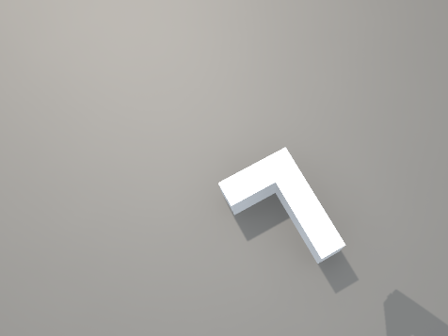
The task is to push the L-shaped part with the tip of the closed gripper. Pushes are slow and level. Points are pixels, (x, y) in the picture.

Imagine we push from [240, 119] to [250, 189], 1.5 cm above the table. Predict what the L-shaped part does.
It slides, and turns counterclockwise by about 15° (seen from above).
